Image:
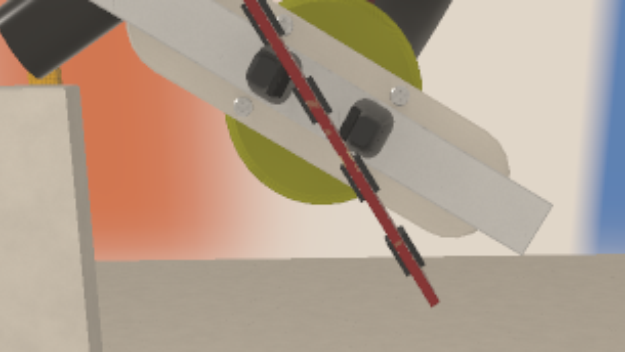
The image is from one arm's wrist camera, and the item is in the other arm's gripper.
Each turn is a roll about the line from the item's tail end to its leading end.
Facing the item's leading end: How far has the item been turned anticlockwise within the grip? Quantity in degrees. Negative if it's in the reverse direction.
-28
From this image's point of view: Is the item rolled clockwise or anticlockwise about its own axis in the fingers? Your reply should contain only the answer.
Clockwise
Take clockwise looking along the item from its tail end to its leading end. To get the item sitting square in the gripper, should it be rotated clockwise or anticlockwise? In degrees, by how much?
28 degrees clockwise
